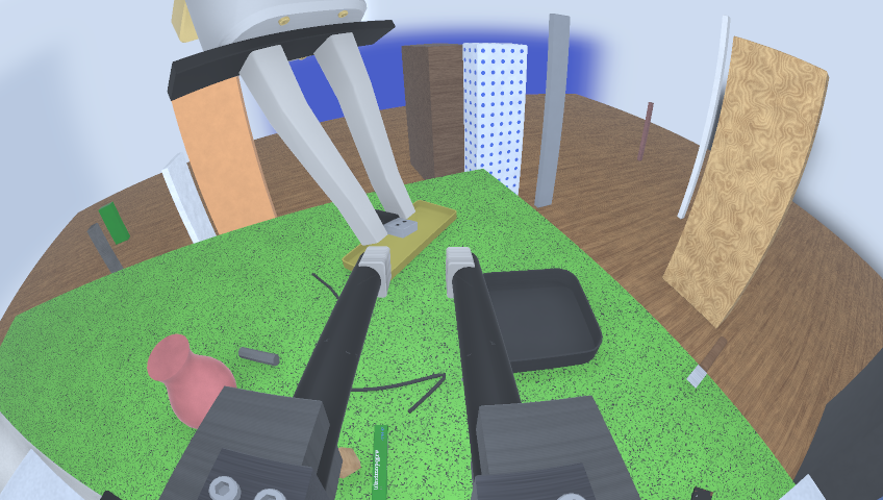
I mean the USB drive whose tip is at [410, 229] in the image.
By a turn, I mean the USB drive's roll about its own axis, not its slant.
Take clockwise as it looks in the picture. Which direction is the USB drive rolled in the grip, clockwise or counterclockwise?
Clockwise
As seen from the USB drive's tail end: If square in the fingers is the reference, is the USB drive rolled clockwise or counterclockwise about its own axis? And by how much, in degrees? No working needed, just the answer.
11° counterclockwise
